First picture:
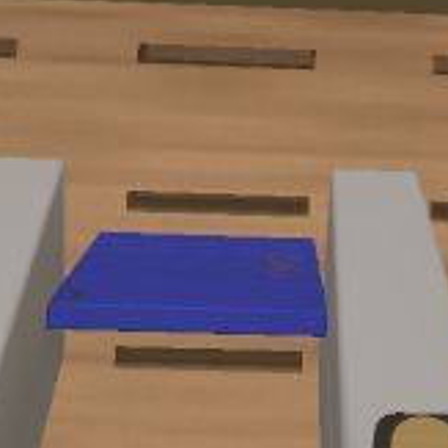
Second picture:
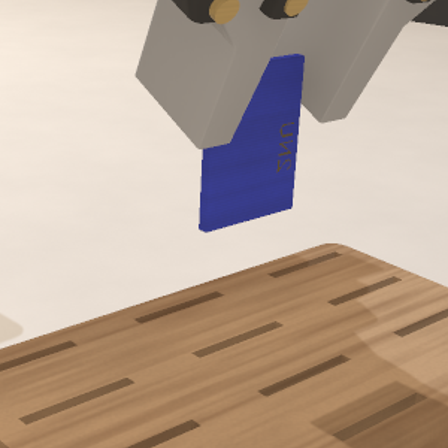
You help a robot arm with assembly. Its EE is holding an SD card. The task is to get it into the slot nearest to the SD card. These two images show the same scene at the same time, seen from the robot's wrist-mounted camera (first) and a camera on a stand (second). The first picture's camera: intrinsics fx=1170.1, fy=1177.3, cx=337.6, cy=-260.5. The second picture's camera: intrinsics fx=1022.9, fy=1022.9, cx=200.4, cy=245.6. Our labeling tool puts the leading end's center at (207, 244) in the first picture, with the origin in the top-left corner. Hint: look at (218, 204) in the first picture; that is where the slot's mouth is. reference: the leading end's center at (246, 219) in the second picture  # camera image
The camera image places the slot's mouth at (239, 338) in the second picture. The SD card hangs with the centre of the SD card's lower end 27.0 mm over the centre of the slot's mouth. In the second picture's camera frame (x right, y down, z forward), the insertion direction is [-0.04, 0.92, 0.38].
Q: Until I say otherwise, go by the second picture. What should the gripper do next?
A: It's lined up and straight, so guide it straight in.
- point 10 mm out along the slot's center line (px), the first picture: (214, 217)
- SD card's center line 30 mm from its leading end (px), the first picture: (188, 314)
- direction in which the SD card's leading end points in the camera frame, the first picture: [-0.06, 0.22, 0.97]
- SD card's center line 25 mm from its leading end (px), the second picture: (254, 97)
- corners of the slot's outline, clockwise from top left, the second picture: (191, 353), (275, 321), (284, 325), (199, 358)
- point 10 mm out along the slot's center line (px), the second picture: (242, 295)
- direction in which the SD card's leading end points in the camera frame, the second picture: [-0.04, 0.92, 0.38]
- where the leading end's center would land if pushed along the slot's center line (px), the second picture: (239, 338)
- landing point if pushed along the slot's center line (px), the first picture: (217, 204)
